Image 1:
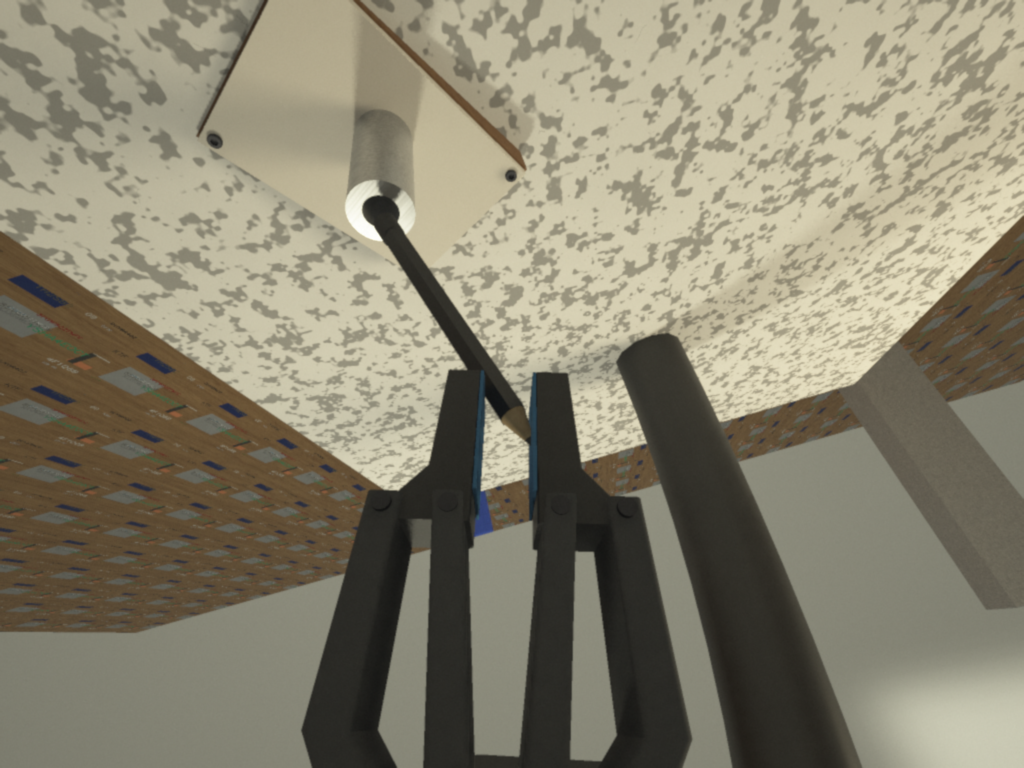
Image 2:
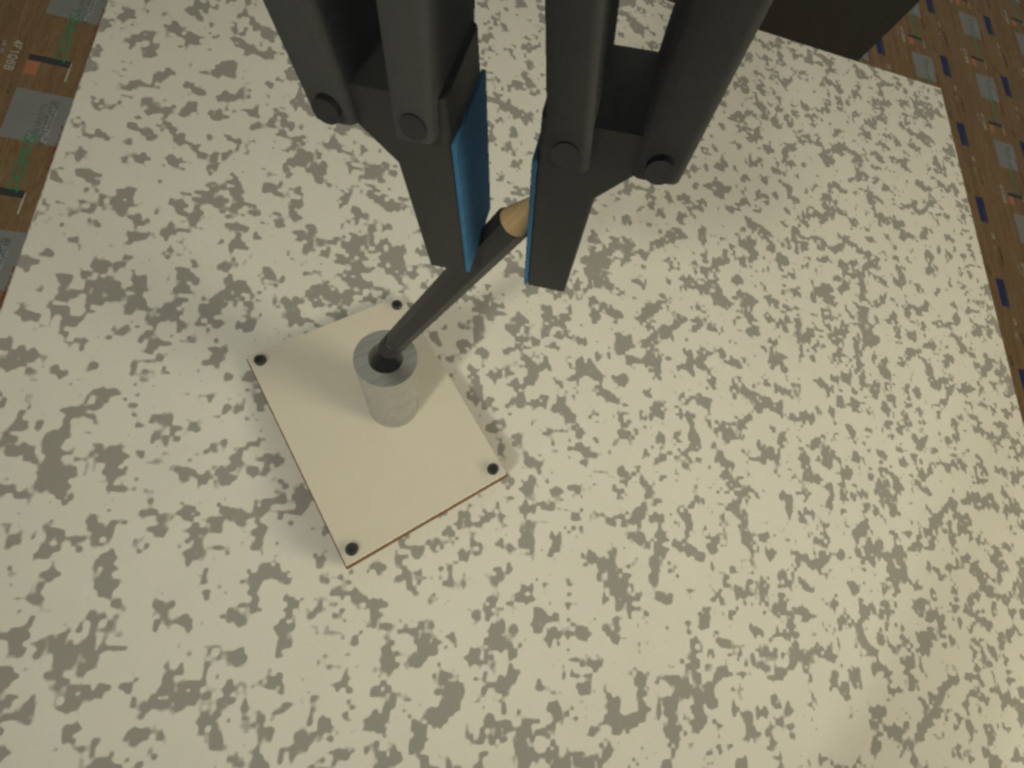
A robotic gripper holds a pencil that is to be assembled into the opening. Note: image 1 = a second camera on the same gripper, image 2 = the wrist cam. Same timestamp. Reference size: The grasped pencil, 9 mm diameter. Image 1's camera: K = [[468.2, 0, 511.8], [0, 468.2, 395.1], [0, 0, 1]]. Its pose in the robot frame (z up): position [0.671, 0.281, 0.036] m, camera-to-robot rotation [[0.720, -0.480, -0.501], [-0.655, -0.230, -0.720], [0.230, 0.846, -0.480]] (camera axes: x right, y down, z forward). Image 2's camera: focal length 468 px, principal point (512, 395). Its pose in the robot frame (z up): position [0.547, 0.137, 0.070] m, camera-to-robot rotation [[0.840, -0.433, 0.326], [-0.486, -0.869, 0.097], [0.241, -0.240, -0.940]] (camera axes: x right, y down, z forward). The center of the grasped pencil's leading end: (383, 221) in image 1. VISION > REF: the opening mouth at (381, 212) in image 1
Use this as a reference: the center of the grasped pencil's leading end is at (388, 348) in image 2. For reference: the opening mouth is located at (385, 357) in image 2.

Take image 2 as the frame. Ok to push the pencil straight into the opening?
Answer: Not yet. Tilt the pencil's back end 18.8 deg left and 11.2 deg away from the camera, pivoting on its leading end. Then slide it straight in.
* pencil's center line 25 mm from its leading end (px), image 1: (408, 259)
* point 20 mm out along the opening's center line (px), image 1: (379, 243)
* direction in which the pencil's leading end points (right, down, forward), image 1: [-0.50, -0.72, 0.48]
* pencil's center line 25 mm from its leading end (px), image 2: (408, 329)
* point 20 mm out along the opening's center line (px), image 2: (381, 335)
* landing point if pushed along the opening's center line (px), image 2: (389, 357)
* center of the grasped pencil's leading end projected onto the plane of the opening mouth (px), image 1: (384, 210)
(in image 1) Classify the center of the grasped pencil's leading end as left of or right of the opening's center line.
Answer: right
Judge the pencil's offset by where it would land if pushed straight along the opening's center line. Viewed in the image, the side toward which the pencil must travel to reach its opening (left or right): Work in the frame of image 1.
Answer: Left
